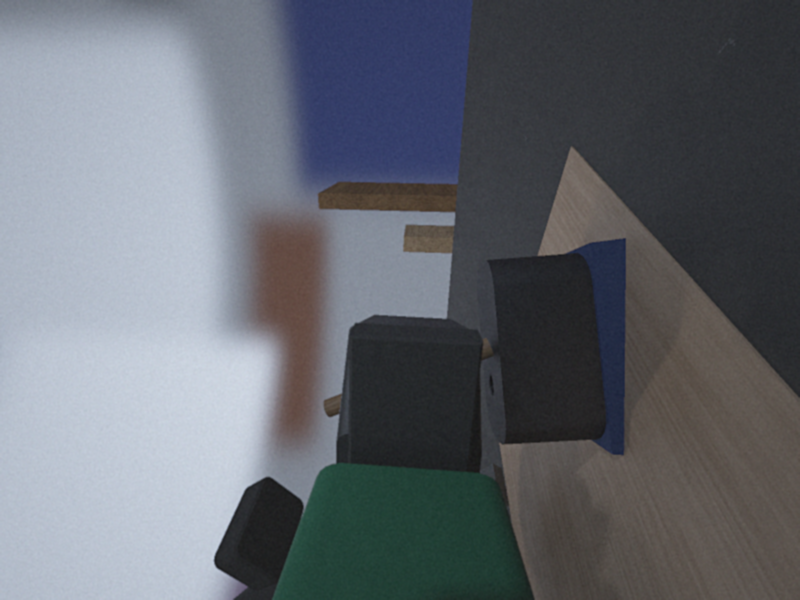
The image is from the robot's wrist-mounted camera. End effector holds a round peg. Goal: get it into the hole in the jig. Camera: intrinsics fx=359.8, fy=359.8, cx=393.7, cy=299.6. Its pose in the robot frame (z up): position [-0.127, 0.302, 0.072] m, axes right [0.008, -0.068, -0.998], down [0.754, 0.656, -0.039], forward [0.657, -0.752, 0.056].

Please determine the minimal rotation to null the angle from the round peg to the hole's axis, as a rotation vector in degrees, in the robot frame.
[8, -16, 1]

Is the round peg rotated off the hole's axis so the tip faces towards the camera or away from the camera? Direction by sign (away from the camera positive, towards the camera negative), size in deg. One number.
-8.0

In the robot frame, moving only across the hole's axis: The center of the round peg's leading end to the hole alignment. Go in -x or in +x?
+x

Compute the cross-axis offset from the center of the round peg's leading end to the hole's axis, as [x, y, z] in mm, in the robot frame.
[18.4, 3.6, -1.8]

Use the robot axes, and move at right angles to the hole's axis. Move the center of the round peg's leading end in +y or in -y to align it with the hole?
+y

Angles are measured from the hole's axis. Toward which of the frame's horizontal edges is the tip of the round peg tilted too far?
Toward the top edge

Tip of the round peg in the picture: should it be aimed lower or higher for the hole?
lower

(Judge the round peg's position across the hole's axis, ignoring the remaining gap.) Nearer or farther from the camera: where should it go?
farther

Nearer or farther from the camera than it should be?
nearer

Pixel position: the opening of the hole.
(491, 384)

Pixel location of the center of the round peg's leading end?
(490, 346)

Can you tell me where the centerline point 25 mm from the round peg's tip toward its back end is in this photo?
(427, 370)

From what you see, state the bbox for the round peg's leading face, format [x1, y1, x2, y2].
[486, 337, 494, 356]

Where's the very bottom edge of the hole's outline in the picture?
(492, 394)

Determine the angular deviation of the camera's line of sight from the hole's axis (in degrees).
79.1

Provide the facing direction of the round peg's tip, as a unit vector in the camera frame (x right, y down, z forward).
[0.92, -0.38, -0.12]

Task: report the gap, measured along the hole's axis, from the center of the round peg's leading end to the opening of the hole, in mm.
1.3

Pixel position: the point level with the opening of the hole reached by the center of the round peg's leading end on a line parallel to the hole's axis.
(493, 346)

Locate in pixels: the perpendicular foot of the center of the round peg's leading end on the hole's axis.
(488, 384)
